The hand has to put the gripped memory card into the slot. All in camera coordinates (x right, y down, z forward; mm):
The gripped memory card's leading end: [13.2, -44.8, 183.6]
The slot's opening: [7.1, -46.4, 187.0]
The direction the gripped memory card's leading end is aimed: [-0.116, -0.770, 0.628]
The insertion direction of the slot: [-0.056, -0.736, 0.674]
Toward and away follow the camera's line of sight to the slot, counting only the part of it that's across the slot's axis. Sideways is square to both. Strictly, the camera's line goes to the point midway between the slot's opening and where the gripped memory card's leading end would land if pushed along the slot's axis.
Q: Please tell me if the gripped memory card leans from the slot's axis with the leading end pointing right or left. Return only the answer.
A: Left
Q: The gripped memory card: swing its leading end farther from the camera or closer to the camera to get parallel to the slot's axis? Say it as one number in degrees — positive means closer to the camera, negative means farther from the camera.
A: -4
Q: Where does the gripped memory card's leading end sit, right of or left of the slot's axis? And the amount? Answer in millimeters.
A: Right, 6.1 mm
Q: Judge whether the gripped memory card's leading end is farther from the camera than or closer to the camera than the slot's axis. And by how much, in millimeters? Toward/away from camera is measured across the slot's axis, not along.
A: Closer, 0.4 mm
